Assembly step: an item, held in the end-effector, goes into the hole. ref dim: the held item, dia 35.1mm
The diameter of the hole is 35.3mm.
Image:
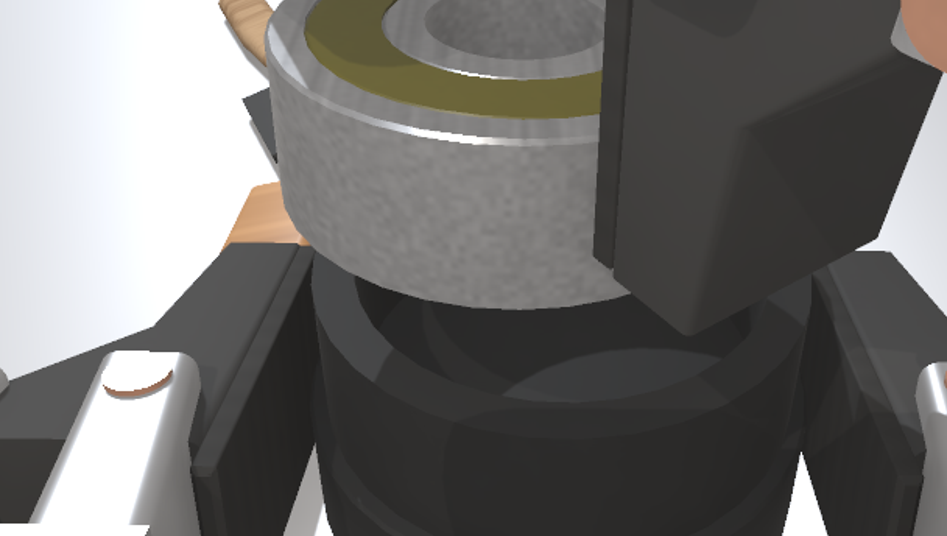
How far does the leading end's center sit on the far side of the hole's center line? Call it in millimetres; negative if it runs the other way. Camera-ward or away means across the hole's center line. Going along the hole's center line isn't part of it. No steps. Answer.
-3.3
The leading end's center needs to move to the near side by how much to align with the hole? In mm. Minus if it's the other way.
-3.3
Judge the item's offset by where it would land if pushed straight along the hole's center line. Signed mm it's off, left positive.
4.0 mm
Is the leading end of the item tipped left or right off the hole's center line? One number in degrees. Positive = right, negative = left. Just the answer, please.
-1
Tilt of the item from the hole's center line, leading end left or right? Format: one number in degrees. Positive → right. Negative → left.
-1
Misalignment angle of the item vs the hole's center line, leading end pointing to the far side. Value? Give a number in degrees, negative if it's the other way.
-1
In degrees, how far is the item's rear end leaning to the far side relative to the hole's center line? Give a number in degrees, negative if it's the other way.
1
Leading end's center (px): (514, 165)
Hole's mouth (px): (562, 253)
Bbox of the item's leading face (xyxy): [281, 68, 741, 307]
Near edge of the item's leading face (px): (507, 309)
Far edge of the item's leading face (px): (520, 67)
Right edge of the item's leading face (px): (738, 172)
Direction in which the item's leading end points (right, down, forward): [-0.05, 0.86, 0.51]
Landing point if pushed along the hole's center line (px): (515, 276)
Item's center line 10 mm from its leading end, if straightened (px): (514, 48)
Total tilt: 2°
